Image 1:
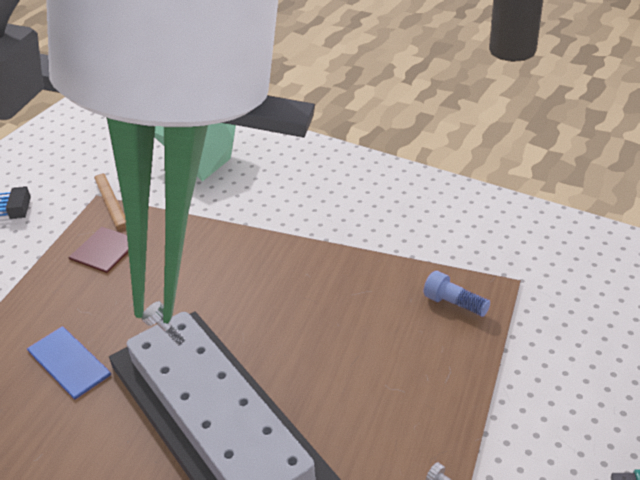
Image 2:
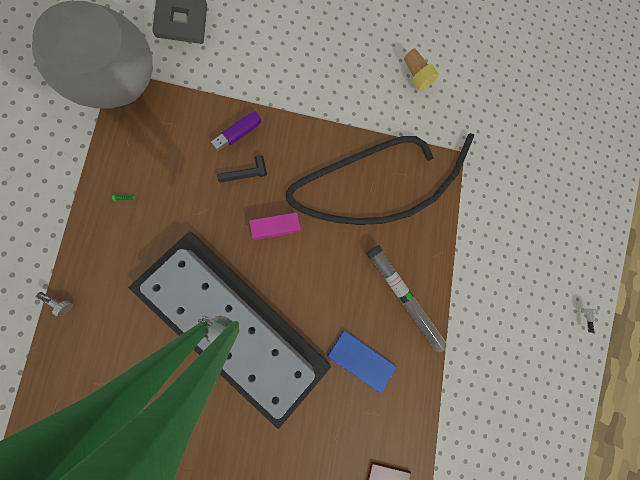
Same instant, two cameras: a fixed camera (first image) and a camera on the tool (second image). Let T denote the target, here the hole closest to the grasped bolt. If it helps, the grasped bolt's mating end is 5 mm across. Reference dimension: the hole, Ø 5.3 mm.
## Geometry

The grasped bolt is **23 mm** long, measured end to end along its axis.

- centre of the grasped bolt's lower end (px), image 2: [203, 320]
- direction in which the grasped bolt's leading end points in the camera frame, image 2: [-0.66, 0.01, 0.75]
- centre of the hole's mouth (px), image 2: [228, 308]

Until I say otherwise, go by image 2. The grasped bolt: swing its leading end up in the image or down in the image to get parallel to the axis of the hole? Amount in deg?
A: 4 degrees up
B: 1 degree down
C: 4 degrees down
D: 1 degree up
C
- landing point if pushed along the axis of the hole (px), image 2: [229, 303]
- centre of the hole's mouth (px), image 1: [206, 424]
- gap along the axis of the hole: 70 mm

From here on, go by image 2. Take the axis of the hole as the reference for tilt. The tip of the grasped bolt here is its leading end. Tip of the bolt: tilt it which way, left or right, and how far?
34° to the right
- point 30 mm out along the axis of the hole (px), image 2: [219, 315]
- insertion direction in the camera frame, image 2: [-0.14, 0.11, 0.98]
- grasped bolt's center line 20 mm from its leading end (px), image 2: [219, 330]
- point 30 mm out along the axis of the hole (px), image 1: [197, 389]
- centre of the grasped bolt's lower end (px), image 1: [181, 342]

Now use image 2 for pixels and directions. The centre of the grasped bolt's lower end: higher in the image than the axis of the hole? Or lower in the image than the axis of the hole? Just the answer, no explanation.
higher

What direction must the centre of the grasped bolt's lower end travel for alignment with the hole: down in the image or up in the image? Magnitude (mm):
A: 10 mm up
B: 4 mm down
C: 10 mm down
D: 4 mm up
B
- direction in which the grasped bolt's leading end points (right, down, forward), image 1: [0.57, 0.71, 0.40]
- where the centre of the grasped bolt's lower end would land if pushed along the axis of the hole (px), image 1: [203, 429]
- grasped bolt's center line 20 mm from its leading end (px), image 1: [154, 314]
